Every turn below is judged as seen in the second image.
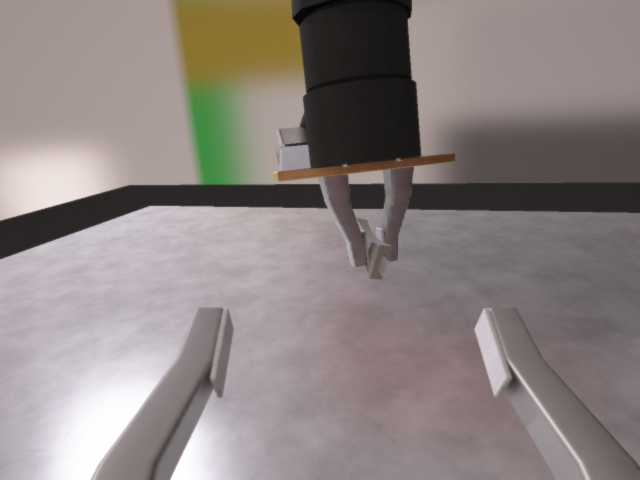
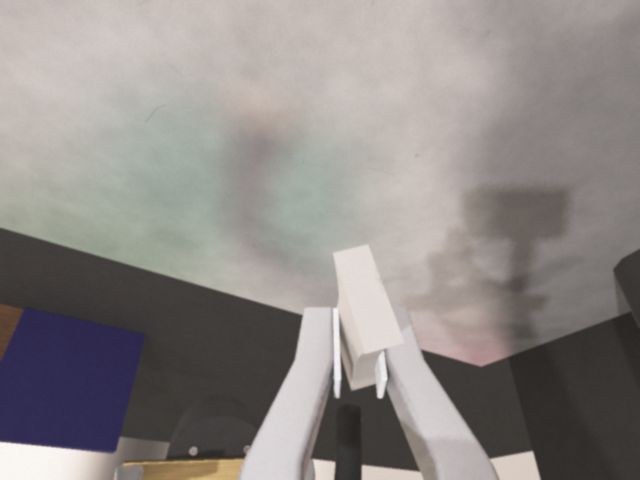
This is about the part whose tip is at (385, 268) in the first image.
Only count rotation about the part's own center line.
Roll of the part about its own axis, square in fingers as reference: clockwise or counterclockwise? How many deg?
counterclockwise, 15°
